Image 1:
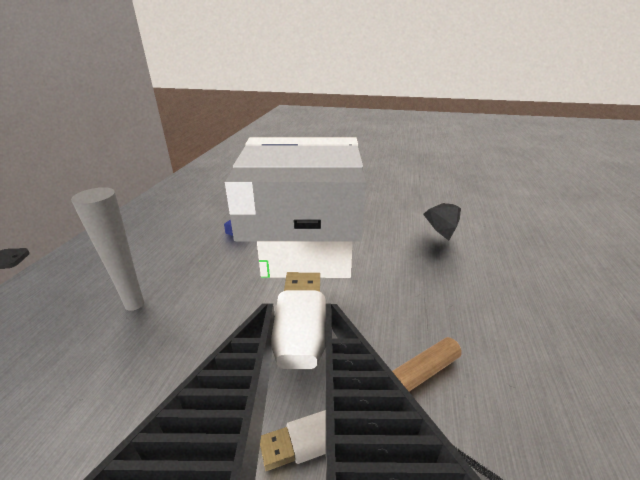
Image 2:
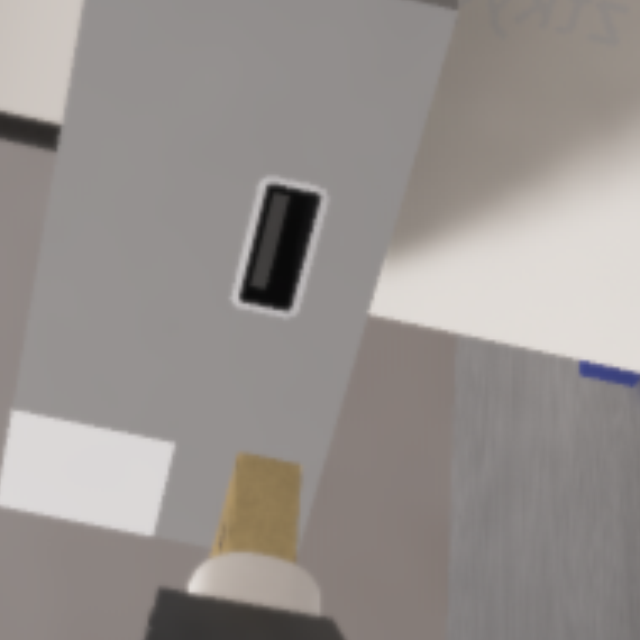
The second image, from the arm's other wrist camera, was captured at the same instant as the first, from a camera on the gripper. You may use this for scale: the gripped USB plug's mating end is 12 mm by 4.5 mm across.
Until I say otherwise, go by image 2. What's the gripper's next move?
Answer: It's lined up and straight, so guide it straight in.
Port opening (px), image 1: x=307, y=224
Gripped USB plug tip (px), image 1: x=303, y=276
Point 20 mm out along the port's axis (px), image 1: x=305, y=248
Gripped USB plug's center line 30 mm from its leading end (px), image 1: x=298, y=341
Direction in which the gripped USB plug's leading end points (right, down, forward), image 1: [0.01, -0.53, 0.85]
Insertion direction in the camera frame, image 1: [0.01, -0.53, 0.85]
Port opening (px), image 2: x=279, y=248
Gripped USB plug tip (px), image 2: x=252, y=523
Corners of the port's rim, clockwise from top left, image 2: x=267, y=181, x=322, y=193, x=290, y=312, x=237, y=301
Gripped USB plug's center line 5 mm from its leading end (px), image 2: x=247, y=569
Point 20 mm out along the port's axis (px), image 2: x=267, y=376
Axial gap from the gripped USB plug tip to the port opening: 38.4 mm
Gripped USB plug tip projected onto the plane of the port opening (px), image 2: x=278, y=246
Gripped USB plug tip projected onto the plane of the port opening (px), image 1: x=307, y=224
